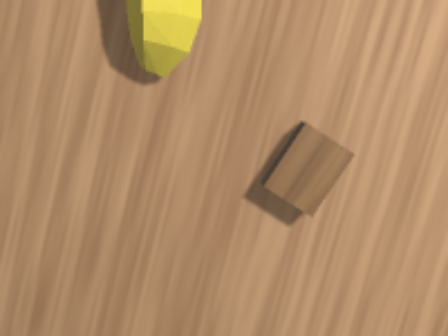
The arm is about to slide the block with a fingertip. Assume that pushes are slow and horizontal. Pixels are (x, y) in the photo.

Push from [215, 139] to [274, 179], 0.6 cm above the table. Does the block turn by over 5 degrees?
Yes
